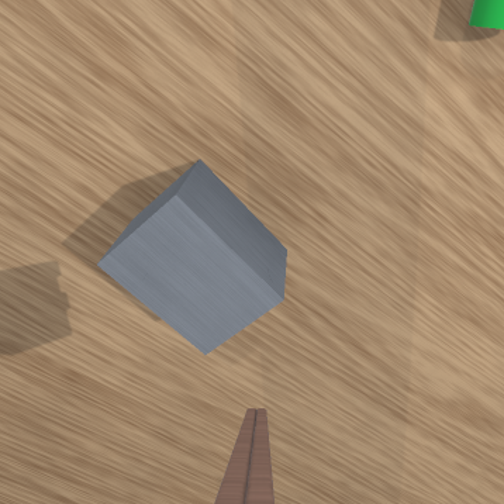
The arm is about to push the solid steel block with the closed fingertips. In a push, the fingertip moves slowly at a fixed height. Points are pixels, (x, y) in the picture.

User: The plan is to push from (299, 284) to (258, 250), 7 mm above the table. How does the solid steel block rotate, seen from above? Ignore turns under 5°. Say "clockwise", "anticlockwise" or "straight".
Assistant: anticlockwise
